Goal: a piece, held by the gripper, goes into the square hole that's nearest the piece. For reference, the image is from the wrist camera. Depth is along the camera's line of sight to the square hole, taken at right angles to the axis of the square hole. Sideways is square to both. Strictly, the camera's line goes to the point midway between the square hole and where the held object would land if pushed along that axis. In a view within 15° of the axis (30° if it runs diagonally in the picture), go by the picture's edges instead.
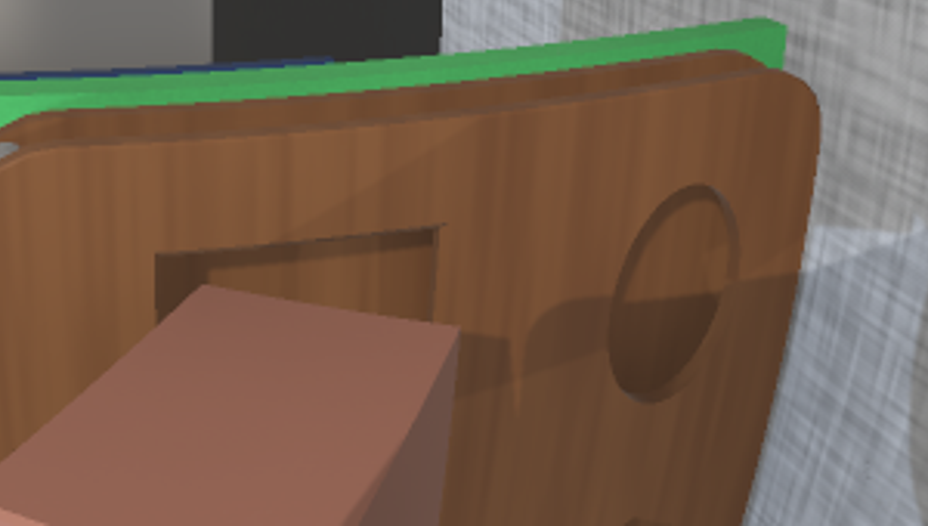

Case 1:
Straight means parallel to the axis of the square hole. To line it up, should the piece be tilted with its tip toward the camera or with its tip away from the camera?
Tilt it 17° with its tip toward the camera.
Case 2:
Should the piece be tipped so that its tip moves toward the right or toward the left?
Its tip should move toward the left.
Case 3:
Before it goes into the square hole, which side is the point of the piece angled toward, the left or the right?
It's angled toward the right.
